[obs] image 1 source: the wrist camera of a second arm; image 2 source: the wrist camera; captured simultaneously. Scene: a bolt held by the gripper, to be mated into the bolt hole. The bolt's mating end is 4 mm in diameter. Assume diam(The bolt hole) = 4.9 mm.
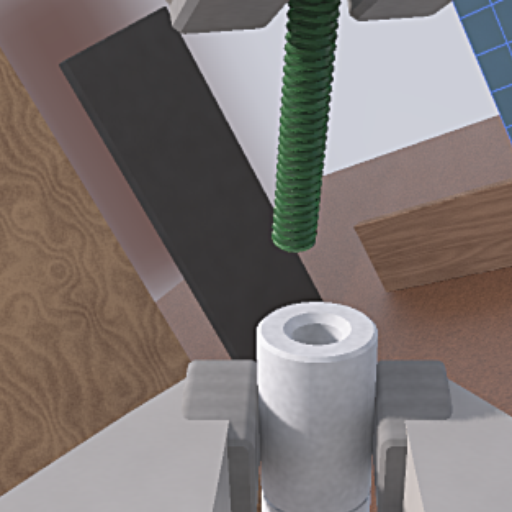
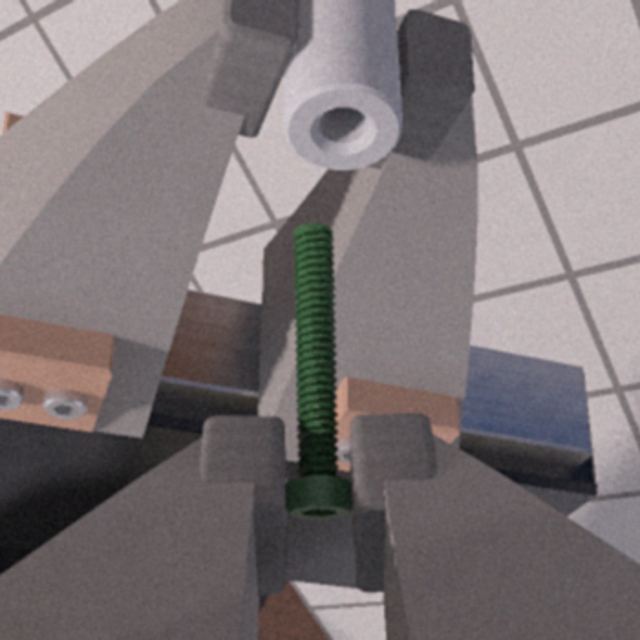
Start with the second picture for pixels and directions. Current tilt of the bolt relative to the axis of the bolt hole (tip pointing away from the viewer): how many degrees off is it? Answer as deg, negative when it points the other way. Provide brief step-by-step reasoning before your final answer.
Tip at (313, 231)
20 mm back along its center line: (317, 429)
If it were straight, that would be at (315, 410)
The difference has a component of 23.8 px away from the viewer
At about 5.5 px/mm, that's 23.8 / 5.5 = 4.3 mm
Its back end leans asin(4.3 / 20) = 12° that way, so its tip points toward the viewer
Final answer: -12
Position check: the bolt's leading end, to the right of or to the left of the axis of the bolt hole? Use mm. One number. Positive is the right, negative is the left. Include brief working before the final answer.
Tip at (313, 231), bolt hole at (343, 131)
Gap along the axis ≈ 10.5 mm
Pushed straight in, it lands at (312, 148)
Its miss has a component of 31.0 px to the left
Scale that way ≈ 10.0 px/mm
Offset = 31.0 / 10.0 = 3.1 mm
Final answer: -3.1
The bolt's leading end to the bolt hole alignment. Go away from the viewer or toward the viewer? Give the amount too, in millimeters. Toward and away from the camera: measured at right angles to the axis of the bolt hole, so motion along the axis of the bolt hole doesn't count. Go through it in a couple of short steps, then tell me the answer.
The second picture: tip at (313, 231), bolt hole at (343, 131)
The first picture: tip at (294, 240), bolt hole at (317, 328)
Let g be the gap along the axis, d the offset away from the second picture's camera, and s the offset to the right in the second picture
s ≈ -3.1 mm
In the second picture it looks 9.1 mm out along the axis: 0.72 g + 0.69 d + 0.01 s = 9.1
In the first picture it looks 7.7 mm out along the axis: 0.88 g - 0.45 d + 0.17 s = 7.7
Solving: g = 10.5 mm, d = 2.3 mm
Final answer: 2.3 mm toward
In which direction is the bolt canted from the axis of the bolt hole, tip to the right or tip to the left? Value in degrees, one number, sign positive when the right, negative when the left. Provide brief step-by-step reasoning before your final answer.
Tip at (313, 231)
20 mm back along its center line: (317, 429)
If it were straight, that would be at (315, 410)
The difference has a component of 1.1 px to the right
At about 11.01 px/mm, that's 1.1 / 11.01 = 0.1 mm
Its back end leans asin(0.1 / 20) = 0° that way
Final answer: 0
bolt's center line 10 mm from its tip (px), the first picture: (302, 137)
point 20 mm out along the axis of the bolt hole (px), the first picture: (318, 119)
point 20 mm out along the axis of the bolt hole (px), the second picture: (347, 297)
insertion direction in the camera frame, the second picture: [-0.01, -0.90, 0.44]
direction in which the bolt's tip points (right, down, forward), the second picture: [-0.02, -0.97, 0.24]
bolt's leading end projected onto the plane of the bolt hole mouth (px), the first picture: (294, 344)
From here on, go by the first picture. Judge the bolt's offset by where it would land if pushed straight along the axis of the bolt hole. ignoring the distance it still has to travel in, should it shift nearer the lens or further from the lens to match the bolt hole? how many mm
further from the lens, 3.2 mm
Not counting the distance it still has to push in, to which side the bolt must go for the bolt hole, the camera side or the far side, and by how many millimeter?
To the far side, 3.2 mm.
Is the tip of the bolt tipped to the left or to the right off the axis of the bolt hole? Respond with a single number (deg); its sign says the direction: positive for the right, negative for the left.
-5
